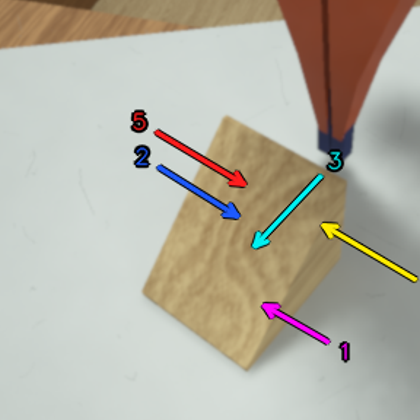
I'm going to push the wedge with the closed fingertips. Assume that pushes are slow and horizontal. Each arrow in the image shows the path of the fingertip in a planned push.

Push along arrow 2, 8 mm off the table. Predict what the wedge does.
It slides, and turns clockwise by about 10° (seen from above).
